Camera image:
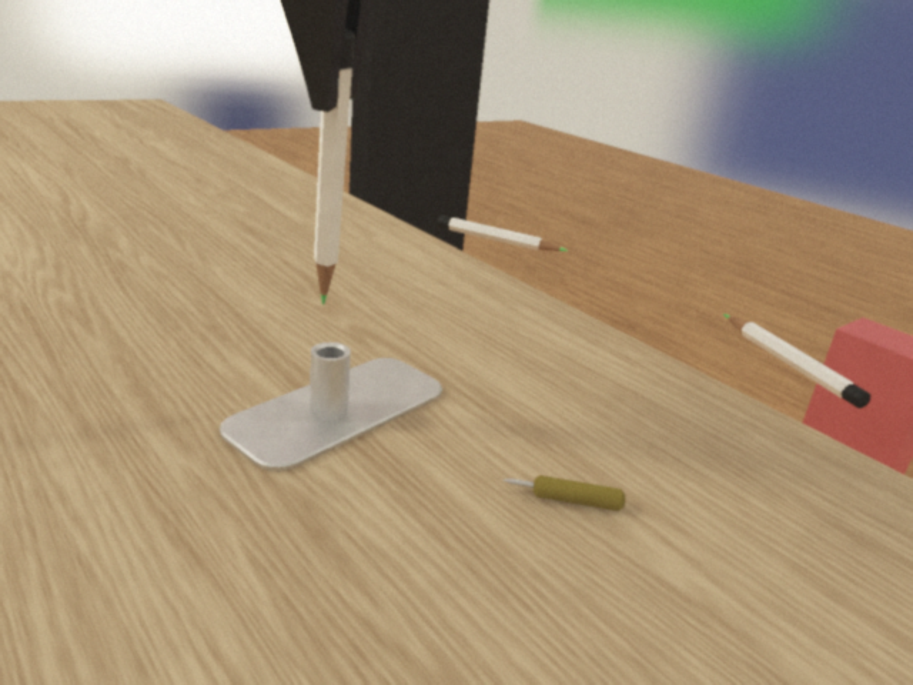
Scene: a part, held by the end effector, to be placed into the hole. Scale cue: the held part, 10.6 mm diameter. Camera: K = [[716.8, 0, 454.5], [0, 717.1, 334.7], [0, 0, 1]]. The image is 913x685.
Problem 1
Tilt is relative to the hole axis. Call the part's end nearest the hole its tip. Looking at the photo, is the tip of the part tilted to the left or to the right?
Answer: To the left.
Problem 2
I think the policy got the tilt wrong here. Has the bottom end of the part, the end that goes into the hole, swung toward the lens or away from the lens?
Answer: away
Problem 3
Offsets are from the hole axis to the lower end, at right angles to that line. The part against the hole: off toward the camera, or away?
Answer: away
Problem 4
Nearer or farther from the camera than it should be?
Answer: farther
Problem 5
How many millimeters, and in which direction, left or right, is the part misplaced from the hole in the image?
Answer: 3.7 mm, left
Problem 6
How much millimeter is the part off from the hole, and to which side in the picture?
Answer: 3.7 mm to the left
